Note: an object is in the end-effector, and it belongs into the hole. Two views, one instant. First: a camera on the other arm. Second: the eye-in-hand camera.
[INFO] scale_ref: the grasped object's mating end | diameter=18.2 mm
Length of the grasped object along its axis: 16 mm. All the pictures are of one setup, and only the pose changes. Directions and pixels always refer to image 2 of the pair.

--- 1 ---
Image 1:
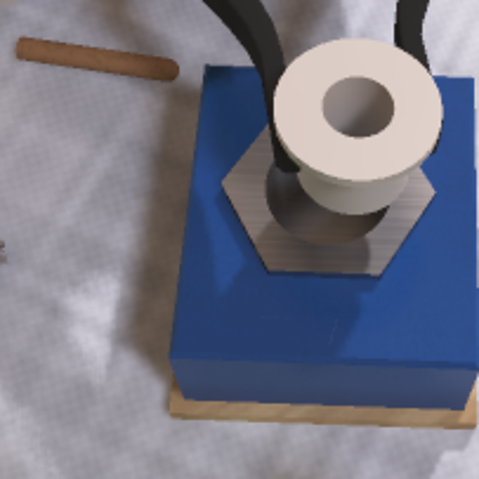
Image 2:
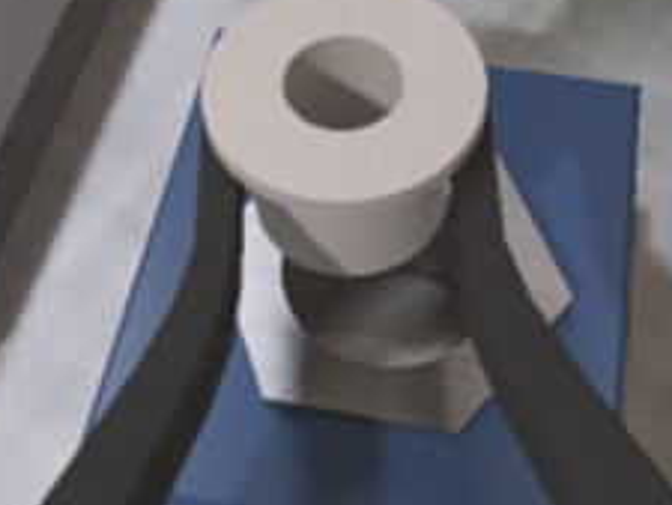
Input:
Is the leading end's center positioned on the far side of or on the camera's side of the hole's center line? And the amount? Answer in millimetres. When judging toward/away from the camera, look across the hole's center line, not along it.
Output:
1.9 mm to the far side
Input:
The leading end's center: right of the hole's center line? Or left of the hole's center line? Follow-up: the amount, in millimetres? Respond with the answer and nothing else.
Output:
3.6 mm left
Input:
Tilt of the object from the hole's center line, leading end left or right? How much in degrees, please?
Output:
1° right
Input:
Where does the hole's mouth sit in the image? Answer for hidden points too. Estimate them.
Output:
[387, 267]

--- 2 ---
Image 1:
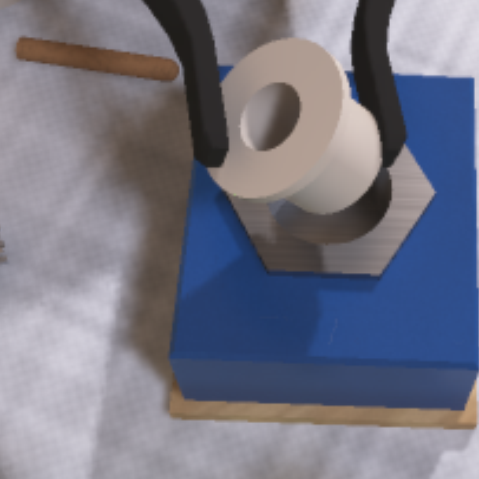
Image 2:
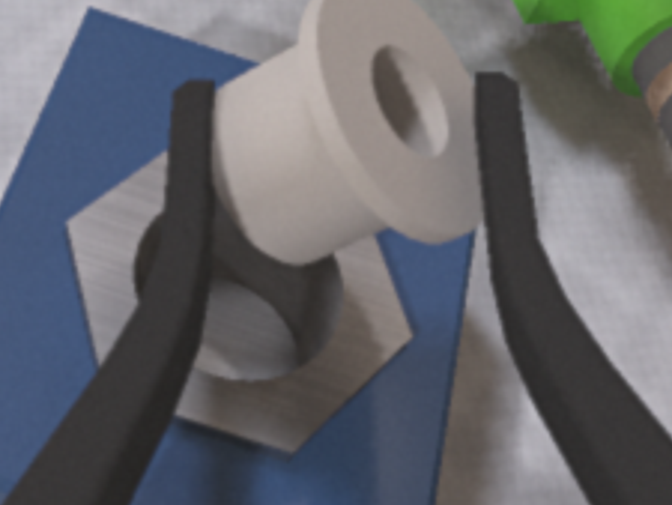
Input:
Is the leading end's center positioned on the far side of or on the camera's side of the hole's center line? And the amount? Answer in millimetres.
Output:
2.9 mm to the far side
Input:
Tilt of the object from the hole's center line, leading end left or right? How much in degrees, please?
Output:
32° left
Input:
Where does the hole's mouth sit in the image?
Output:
[239, 279]
